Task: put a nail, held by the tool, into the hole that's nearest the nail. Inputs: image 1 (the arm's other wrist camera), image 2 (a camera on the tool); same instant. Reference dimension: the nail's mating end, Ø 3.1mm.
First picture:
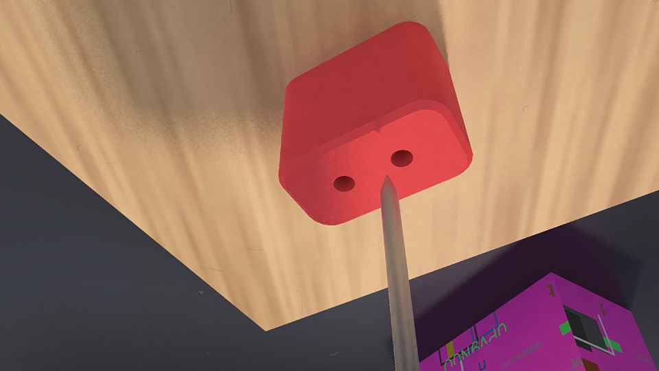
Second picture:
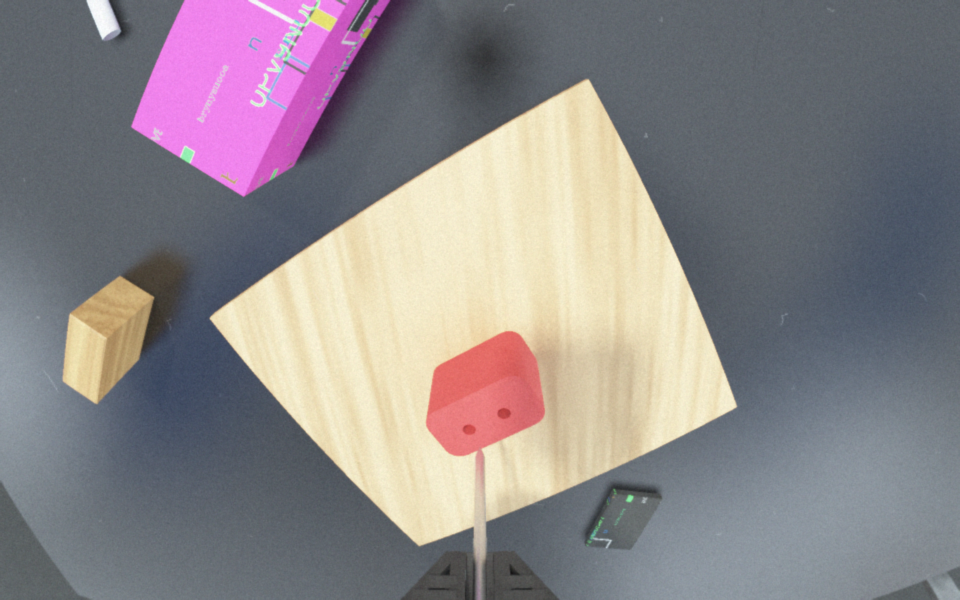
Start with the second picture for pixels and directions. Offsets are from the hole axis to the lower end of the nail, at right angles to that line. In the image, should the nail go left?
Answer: Yes
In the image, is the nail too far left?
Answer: No
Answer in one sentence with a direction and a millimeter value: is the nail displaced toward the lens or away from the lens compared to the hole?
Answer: It is displaced 1.5 mm away from the lens.
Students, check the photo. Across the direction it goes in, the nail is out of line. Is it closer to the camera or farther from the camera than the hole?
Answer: Farther
